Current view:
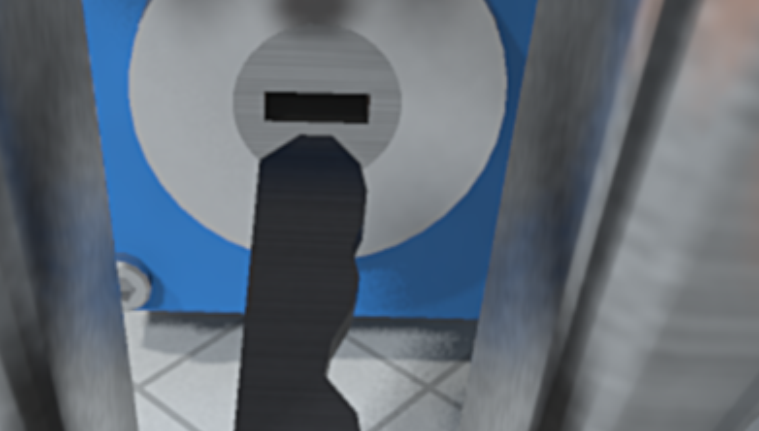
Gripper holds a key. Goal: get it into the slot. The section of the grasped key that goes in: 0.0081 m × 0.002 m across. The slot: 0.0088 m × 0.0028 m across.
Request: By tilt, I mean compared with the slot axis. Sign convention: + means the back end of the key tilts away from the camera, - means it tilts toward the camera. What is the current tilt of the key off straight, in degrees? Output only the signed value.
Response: +9
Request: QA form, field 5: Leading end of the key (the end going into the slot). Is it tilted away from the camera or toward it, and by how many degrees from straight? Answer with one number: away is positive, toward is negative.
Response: -9°
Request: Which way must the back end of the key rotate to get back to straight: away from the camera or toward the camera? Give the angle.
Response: Toward the camera, 9°
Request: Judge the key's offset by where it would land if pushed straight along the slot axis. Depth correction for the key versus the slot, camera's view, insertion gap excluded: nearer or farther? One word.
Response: farther
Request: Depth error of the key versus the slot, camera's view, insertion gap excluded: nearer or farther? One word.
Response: nearer
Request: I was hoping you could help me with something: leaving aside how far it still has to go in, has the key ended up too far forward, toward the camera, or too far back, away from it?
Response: forward
